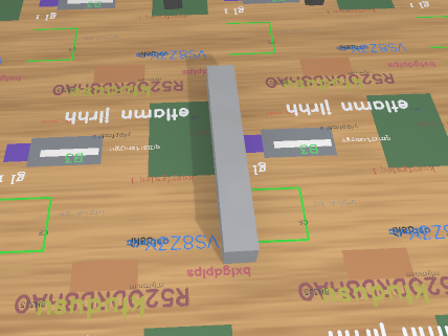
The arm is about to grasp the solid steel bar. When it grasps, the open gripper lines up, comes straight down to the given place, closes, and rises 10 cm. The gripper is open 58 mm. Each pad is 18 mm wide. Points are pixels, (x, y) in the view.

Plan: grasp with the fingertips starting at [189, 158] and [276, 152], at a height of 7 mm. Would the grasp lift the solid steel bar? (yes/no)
yes
